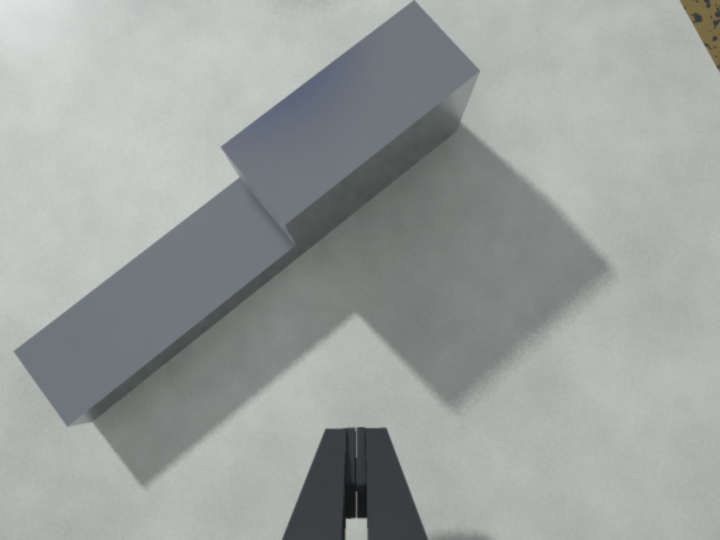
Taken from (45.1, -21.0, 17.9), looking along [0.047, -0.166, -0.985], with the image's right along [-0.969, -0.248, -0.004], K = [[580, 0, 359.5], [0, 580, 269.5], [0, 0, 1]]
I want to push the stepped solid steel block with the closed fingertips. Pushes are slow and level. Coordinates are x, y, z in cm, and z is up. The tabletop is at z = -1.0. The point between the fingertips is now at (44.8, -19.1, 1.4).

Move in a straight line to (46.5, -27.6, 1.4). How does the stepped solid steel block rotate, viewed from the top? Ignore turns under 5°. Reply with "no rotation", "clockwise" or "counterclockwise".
counterclockwise

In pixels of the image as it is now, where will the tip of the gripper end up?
(370, 144)

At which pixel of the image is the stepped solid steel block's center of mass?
(291, 191)
